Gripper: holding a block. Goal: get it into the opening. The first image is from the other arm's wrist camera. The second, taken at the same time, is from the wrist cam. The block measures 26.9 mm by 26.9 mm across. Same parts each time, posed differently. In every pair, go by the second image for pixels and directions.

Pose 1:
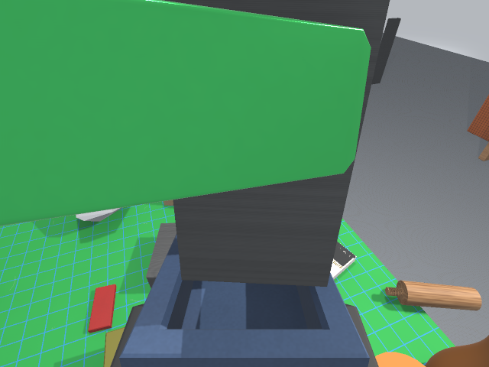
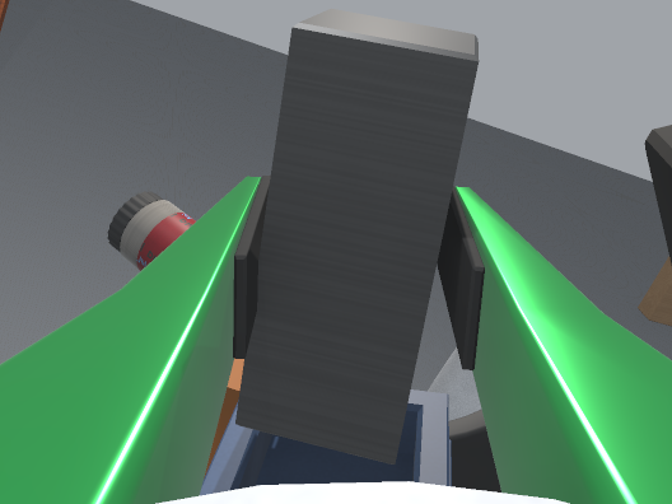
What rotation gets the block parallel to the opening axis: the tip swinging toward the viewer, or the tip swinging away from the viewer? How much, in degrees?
Away, 1°
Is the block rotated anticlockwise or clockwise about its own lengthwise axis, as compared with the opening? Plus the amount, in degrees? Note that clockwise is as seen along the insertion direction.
Clockwise, 2°
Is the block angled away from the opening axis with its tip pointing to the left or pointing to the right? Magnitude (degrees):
Left, 6°

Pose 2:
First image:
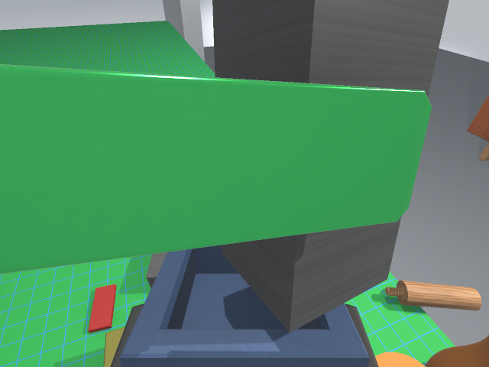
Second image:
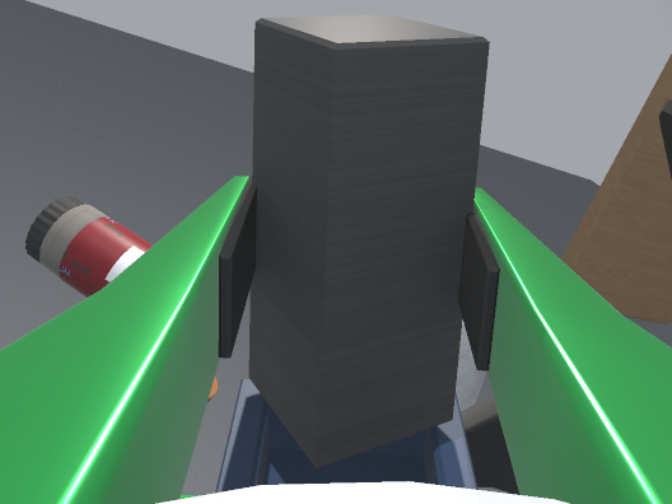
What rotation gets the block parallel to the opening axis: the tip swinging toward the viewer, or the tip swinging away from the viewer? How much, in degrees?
0°
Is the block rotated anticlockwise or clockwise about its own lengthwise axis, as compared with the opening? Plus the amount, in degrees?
Anticlockwise, 30°
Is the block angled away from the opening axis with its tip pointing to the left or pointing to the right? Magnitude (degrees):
0°

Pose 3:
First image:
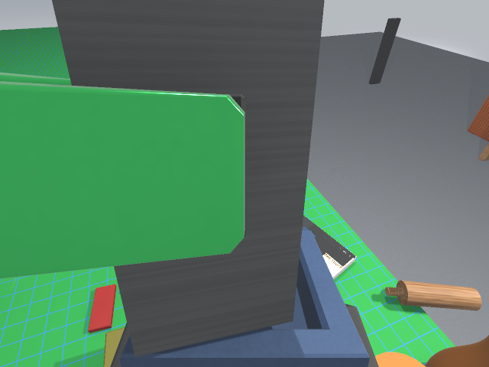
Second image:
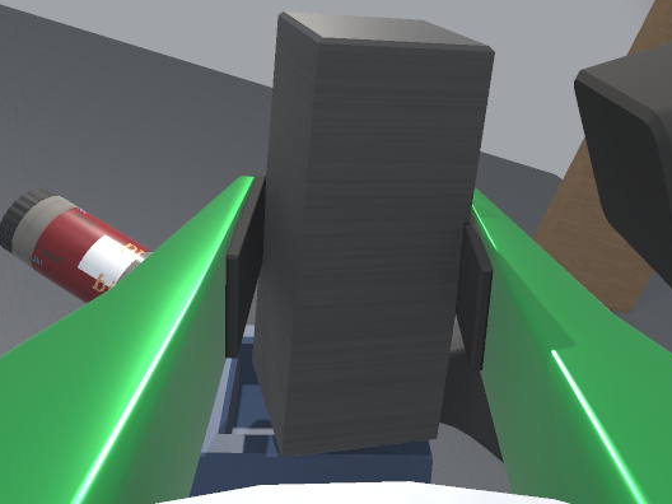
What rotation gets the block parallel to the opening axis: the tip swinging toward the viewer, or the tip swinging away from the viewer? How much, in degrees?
0°
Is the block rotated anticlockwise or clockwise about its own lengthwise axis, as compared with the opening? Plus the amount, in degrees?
Anticlockwise, 14°
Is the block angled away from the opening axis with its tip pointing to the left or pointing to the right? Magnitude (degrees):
Left, 3°
